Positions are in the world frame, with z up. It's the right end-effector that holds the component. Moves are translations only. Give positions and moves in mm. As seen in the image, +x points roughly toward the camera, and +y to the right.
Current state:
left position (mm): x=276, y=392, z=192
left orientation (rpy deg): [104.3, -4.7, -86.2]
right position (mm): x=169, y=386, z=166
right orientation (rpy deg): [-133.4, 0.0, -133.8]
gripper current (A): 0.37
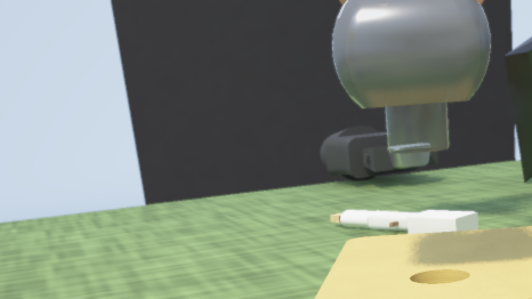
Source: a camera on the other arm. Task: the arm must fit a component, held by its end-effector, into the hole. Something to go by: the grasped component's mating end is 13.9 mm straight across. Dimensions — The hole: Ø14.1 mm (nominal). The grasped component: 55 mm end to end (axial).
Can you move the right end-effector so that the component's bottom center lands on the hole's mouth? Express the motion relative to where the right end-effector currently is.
x=5, y=3, z=-28
